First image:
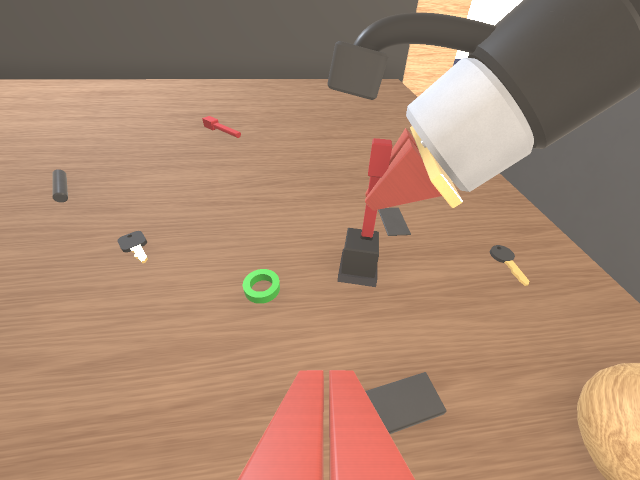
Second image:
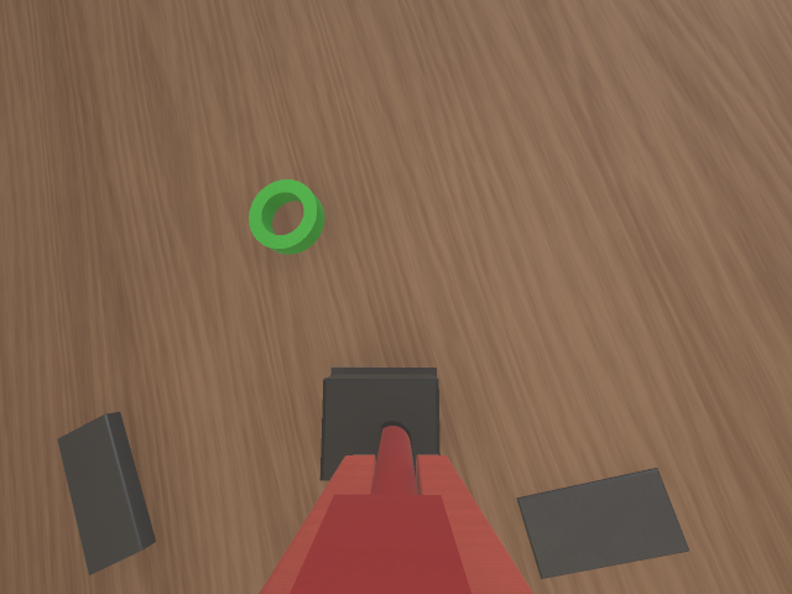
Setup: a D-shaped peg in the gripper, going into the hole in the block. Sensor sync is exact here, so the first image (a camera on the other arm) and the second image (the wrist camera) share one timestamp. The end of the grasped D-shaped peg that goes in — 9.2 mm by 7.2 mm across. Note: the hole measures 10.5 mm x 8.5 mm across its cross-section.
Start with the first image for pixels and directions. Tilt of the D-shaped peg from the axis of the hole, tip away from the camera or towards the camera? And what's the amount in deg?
0 deg
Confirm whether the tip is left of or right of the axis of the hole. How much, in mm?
Right, 0.1 mm
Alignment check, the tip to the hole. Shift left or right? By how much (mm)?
Left, 0.1 mm
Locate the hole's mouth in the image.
x=366, y=237
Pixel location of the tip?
x=367, y=235
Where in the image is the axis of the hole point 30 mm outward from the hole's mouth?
x=372, y=204
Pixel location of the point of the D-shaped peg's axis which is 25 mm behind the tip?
x=371, y=207
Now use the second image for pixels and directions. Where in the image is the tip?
x=392, y=443
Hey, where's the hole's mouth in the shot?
x=391, y=441
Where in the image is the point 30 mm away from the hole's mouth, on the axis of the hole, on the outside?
x=390, y=480
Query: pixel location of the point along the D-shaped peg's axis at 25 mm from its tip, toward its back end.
x=391, y=476
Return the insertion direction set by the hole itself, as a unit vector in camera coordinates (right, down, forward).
[0.00, 0.16, 0.99]
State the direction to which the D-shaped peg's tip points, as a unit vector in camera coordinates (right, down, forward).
[0.00, 0.16, 0.99]
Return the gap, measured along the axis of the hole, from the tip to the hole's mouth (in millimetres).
2.1 mm
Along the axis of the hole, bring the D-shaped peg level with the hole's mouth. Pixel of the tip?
x=392, y=441
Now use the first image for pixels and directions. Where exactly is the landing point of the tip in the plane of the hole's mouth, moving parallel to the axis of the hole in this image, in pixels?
x=366, y=237
